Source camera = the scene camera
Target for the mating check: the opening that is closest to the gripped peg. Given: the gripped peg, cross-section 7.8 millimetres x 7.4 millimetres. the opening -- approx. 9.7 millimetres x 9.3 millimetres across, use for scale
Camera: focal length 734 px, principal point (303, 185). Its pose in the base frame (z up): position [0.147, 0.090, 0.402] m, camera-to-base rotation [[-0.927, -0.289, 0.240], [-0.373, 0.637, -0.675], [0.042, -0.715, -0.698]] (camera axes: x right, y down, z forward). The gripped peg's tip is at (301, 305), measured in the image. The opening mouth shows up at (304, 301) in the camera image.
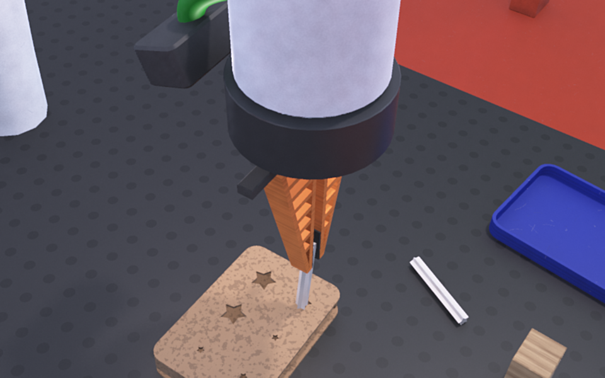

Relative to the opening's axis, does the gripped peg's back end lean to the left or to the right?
Right

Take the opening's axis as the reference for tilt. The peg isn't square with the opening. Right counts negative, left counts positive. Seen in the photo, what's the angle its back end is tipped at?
-3°

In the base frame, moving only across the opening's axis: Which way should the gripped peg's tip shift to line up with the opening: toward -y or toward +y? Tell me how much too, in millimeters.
4 mm -y

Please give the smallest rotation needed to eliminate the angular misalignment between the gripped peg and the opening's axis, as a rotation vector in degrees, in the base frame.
[-3, 2, 0]

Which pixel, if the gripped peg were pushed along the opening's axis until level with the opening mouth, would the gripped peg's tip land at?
(301, 305)

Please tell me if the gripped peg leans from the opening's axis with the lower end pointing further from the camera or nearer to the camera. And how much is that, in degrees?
2° nearer

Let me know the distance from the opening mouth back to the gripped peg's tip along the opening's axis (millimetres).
0

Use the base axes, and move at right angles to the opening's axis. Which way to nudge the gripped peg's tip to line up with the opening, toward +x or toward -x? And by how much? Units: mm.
1 mm -x

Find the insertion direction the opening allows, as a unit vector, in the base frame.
[0.00, 0.00, -1.00]

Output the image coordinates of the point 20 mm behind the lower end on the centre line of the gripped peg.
(304, 285)

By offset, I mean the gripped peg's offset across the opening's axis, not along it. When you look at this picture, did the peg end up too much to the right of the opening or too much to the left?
left

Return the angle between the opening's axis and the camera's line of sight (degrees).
37

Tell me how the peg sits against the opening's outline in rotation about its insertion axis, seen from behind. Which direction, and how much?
Counterclockwise, 27 degrees

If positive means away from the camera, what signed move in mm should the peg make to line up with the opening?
+3 mm

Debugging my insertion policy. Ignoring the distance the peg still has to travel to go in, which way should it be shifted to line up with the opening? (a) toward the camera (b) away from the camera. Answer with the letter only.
b
